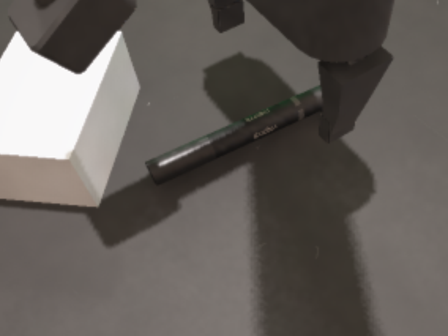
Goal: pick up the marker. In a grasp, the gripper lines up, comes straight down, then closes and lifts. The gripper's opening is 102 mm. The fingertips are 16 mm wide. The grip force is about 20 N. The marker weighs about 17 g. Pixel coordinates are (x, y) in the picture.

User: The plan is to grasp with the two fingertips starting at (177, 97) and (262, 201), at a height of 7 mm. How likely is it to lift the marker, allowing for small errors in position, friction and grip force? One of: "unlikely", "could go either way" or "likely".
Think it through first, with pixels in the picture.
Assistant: Way in: clear.
The fingers overlap it by 9 mm from their tips.
Width at the pads: 16 mm
Once gripped, the pads press on it head-on.
Weight: about 17 g
Center of mass: (251, 129), 26 mm horizontally from the middle of where it's gripped
The pads can hold that.
Answer: likely
